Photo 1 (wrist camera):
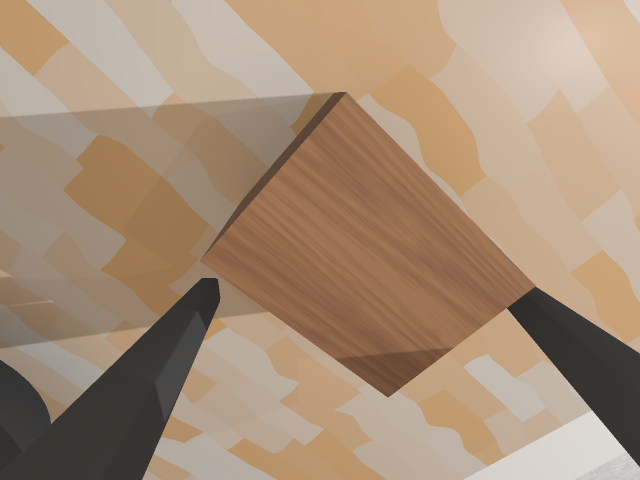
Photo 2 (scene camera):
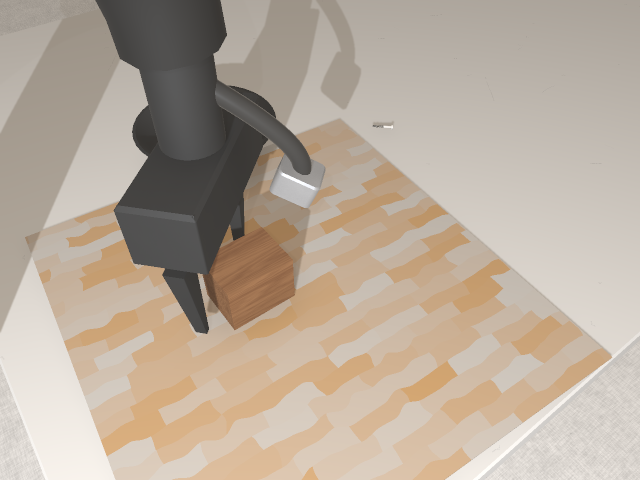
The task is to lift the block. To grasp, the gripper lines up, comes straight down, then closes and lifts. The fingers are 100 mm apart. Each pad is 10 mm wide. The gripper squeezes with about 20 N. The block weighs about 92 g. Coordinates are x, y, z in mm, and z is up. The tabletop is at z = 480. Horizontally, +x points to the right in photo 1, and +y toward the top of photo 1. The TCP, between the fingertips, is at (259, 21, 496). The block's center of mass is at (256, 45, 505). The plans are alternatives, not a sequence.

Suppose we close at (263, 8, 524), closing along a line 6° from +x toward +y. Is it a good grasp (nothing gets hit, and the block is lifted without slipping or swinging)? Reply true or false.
false

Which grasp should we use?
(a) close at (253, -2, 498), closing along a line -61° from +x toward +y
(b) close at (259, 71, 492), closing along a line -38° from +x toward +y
(b)

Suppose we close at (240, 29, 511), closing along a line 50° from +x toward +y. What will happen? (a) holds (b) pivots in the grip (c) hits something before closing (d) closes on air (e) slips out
a

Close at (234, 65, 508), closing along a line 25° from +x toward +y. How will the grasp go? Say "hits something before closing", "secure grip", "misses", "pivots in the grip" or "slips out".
slips out

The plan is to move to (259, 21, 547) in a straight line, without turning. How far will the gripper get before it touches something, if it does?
All the way

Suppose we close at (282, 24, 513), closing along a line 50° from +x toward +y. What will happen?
It's held firmly, and lifts cleanly.

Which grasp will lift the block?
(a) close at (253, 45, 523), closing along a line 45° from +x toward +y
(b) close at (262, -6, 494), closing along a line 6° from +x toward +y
(a)

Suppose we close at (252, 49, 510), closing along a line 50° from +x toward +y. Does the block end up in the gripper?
Yes.

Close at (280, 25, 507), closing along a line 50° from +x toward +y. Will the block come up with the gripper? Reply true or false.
true
